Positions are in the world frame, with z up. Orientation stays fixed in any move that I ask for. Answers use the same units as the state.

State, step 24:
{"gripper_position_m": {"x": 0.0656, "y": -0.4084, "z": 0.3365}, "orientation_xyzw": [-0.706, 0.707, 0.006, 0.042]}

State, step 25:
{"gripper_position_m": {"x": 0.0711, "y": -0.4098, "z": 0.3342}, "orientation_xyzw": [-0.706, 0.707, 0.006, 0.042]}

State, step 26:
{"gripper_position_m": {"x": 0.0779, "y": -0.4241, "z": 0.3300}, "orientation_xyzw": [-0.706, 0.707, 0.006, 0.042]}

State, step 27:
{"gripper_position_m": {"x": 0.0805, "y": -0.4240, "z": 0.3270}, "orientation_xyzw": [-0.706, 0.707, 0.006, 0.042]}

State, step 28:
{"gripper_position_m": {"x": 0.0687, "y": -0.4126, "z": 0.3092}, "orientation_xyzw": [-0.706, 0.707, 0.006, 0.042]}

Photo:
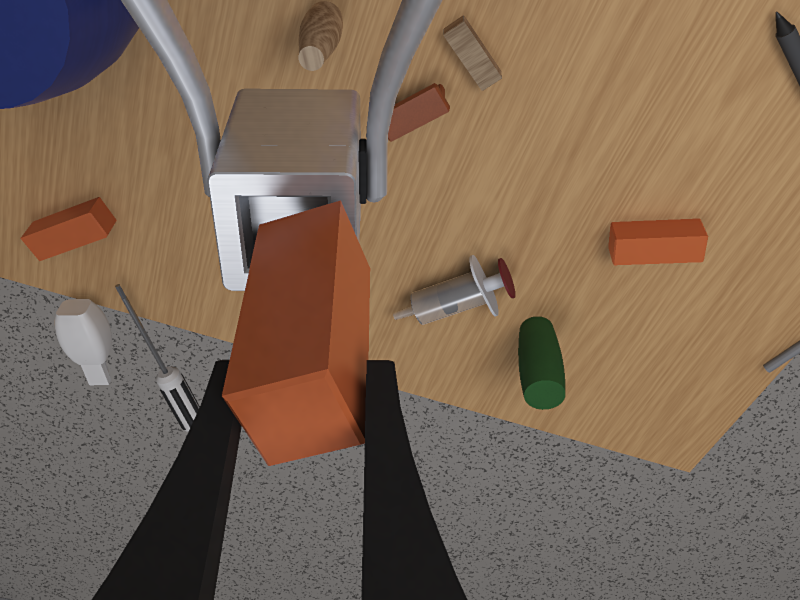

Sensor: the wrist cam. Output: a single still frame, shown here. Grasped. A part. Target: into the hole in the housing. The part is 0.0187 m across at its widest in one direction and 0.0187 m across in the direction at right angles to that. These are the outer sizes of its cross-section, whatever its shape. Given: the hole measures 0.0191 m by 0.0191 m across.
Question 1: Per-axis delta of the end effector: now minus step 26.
{"x": -0.0092, "y": 0.0115, "z": -0.0208}
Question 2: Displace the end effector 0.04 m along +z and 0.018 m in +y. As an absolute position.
{"x": 0.0687, "y": -0.3946, "z": 0.3492}
